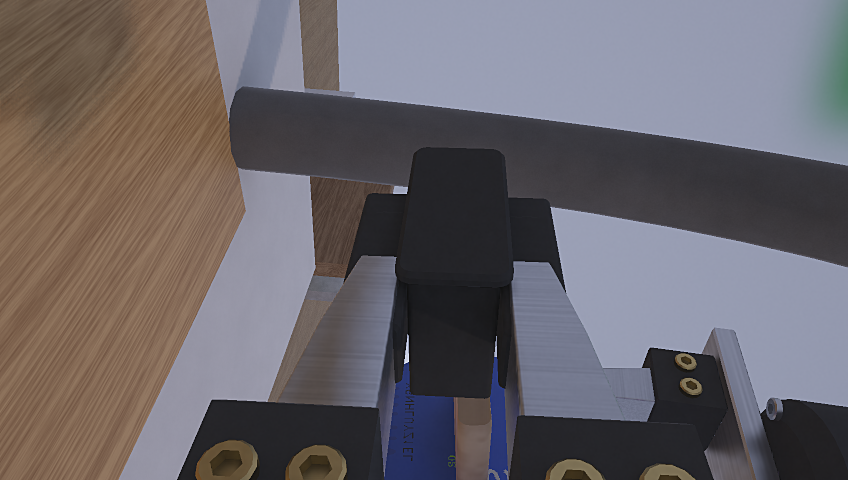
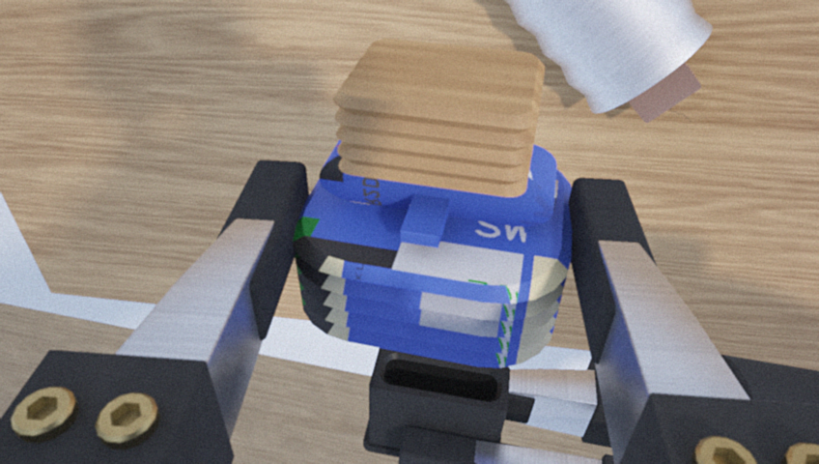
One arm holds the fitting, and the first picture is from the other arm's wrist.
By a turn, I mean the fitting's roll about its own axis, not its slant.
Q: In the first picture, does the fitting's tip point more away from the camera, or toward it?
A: toward
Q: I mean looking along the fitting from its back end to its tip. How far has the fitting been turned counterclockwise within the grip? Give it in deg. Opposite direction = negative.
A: -9
